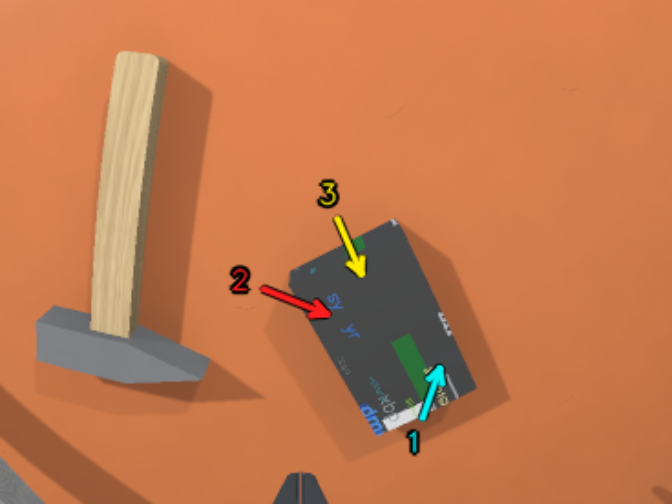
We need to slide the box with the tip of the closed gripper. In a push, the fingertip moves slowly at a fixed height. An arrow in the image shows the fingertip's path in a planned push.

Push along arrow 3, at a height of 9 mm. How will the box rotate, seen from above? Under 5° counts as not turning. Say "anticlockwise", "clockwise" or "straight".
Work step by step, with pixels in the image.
The push goes from [337, 218] to [361, 273].
In the image, it goes mostly down.
The center of mass is at [386, 332].
The push's line passes through the center of mass.
Pushing down, through the center of mass, slides it with almost no turn.
Answer: straight
